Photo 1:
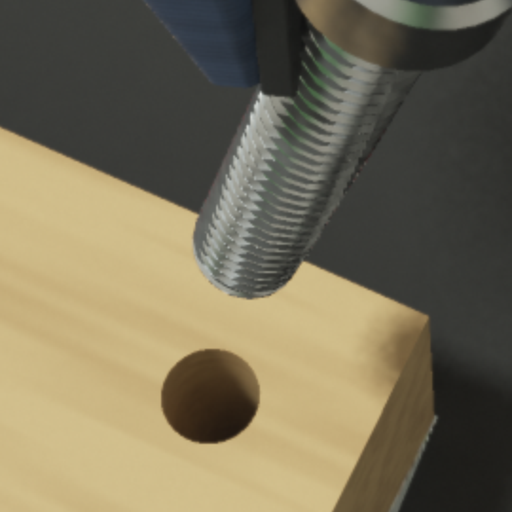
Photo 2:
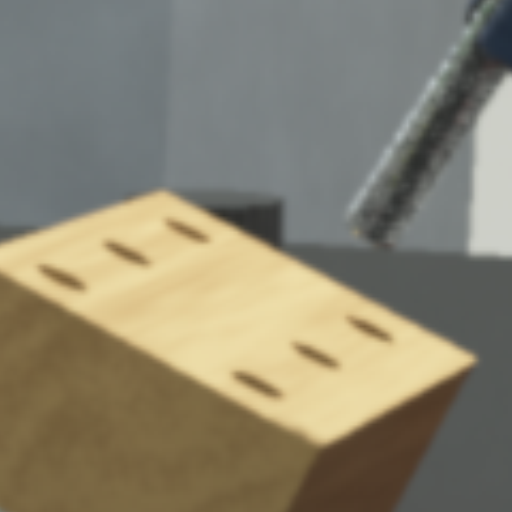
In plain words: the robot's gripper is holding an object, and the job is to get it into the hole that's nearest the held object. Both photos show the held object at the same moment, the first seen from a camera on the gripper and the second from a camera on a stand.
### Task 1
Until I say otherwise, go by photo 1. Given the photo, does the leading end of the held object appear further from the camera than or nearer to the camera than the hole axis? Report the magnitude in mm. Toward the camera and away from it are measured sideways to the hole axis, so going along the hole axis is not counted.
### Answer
Further, 0.4 mm
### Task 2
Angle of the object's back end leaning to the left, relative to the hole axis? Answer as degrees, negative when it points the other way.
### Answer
-16
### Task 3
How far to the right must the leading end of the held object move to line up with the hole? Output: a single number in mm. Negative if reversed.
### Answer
-6.2
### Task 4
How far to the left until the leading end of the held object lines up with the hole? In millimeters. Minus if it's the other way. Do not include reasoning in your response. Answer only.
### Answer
6.2
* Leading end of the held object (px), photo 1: (245, 248)
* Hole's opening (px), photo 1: (210, 396)
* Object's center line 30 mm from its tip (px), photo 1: (346, 60)
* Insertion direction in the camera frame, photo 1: [0.02, 0.34, 0.94]
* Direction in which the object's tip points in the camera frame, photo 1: [-0.27, 0.33, 0.91]
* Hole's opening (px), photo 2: (257, 384)
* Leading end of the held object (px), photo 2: (371, 230)
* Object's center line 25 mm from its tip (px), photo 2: (463, 87)
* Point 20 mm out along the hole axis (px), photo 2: (324, 258)
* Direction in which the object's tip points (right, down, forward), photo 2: [-0.34, 0.69, 0.63]
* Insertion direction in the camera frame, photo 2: [-0.37, 0.84, 0.39]
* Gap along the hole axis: 27.4 mm
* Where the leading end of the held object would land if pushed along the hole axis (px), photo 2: (279, 404)
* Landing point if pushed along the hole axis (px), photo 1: (279, 367)
